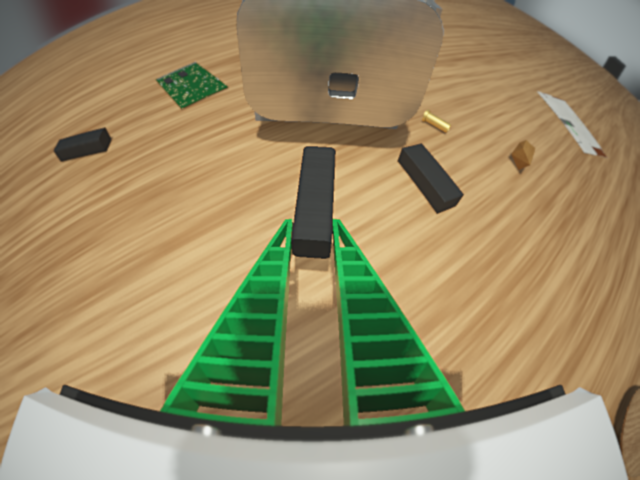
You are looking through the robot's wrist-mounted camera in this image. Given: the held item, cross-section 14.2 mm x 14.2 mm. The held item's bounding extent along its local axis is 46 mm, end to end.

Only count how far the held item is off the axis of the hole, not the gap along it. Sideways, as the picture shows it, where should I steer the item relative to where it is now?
Further right

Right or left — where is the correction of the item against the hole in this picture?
Right

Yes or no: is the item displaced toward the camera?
No

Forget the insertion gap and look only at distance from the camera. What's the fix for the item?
Move it toward the camera.

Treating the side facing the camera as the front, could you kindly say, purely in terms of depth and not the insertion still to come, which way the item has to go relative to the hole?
Toward the front

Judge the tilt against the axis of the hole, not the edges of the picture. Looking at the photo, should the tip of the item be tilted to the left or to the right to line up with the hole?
To the left.

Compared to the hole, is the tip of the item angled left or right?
Right.

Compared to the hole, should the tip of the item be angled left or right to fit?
Left.
